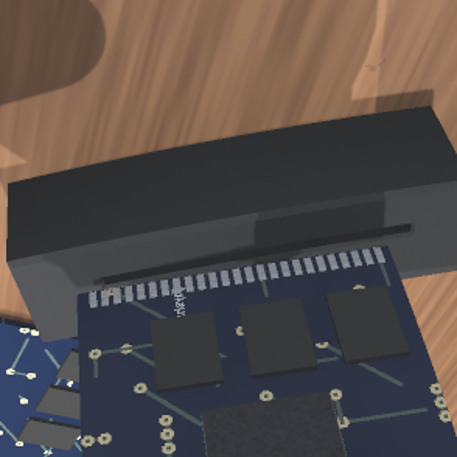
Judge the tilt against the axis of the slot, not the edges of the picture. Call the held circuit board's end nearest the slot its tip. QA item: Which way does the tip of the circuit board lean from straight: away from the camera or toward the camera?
The tip leans 3° away from the camera.
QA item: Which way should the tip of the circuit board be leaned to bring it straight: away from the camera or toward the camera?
The tip should be leaned 3° toward the camera.
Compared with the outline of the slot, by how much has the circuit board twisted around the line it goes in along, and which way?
Clockwise, 2°.
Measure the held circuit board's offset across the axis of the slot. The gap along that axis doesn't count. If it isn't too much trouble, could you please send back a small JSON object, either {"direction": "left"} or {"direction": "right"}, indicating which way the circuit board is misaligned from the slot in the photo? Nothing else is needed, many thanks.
{"direction": "left"}
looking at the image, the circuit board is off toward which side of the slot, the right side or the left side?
the left side
